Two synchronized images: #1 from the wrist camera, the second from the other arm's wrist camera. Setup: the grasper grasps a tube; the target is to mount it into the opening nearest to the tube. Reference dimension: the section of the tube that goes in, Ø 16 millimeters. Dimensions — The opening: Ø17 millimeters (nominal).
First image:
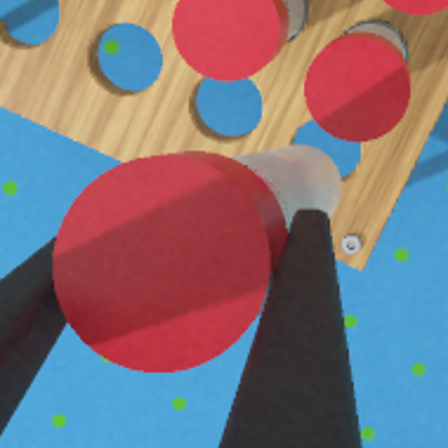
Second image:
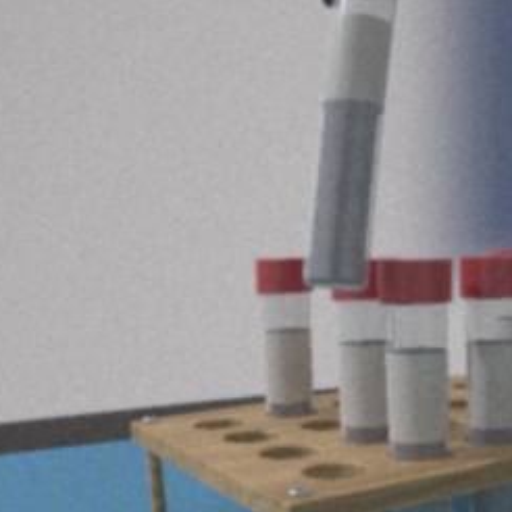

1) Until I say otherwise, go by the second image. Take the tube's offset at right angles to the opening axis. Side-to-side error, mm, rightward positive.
2 mm
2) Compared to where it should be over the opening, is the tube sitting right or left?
right
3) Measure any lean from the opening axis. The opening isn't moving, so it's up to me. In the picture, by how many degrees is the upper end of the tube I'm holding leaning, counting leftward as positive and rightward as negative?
-6.2°
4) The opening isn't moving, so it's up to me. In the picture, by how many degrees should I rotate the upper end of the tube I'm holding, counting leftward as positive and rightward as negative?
6.2°
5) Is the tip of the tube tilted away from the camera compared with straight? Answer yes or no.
no
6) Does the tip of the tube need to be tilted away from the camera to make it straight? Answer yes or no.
yes
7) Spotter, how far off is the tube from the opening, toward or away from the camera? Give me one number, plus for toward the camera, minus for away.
-3 mm
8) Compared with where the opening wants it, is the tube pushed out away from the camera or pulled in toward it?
Pushed out
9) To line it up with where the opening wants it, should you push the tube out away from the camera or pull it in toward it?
Pull in
